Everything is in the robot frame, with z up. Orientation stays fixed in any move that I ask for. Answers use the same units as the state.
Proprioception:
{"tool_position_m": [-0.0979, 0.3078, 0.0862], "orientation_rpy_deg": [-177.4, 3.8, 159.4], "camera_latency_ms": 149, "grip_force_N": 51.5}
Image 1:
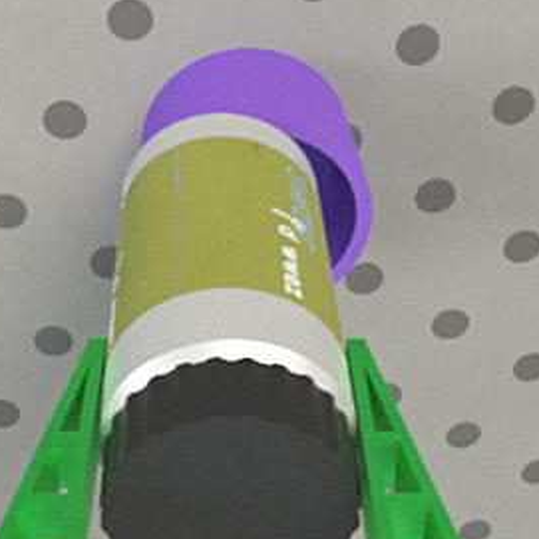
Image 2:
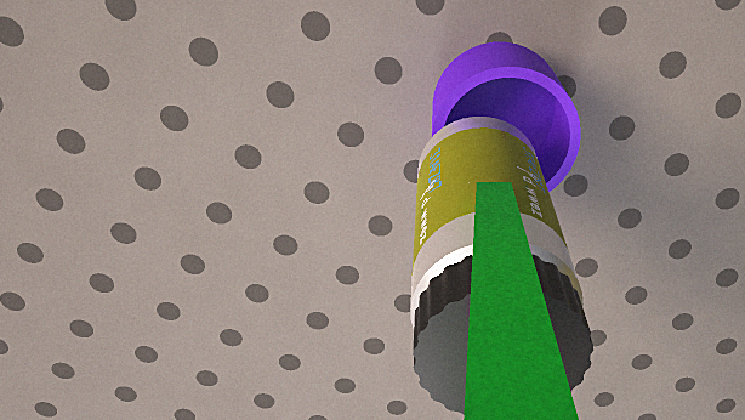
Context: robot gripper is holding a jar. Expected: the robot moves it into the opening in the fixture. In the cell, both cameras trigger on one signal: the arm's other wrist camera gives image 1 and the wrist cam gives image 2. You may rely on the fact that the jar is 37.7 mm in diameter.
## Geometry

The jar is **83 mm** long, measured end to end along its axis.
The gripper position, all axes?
[-0.0979, 0.3078, 0.0862]
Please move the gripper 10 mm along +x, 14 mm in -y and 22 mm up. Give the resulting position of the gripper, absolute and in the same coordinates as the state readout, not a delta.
[-0.0879, 0.2938, 0.1082]
